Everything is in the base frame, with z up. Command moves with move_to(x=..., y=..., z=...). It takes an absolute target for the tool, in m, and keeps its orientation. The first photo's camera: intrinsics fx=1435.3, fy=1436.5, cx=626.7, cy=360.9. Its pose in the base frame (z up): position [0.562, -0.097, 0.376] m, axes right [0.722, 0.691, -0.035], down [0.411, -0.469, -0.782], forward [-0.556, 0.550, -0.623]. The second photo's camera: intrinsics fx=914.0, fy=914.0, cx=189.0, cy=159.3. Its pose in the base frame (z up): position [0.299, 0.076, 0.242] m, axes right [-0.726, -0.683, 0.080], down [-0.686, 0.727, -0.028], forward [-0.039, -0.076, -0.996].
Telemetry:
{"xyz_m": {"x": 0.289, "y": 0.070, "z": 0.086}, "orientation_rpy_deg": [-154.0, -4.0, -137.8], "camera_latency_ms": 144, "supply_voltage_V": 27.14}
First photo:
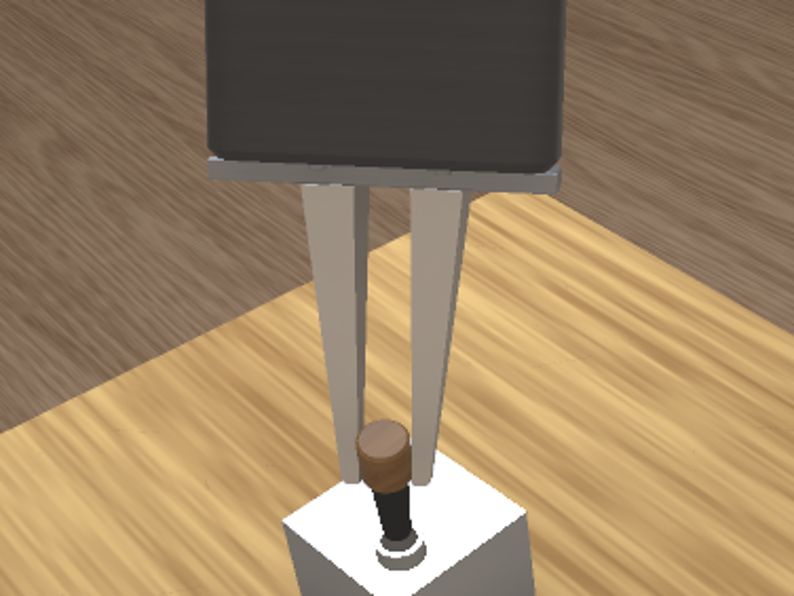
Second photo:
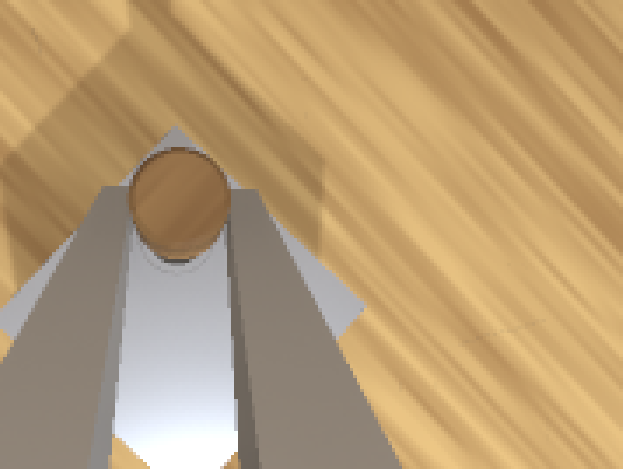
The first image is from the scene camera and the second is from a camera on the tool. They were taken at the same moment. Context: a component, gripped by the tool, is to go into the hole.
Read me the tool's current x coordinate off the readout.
0.289
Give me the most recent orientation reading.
[-154.0, -4.0, -137.8]
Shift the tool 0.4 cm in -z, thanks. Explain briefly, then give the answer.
Now at {"x": 0.289, "y": 0.070, "z": 0.086}
Move by {"x": 0.000, "y": 0.000, "z": -0.004}
x: 0.289 + 0.000 = 0.289
y: 0.070 + 0.000 = 0.070
z: 0.086 - 0.004 = 0.082
Final answer: move_to(x=0.289, y=0.070, z=0.082)
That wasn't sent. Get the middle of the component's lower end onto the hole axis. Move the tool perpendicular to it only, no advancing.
move_to(x=0.289, y=0.070, z=0.086)
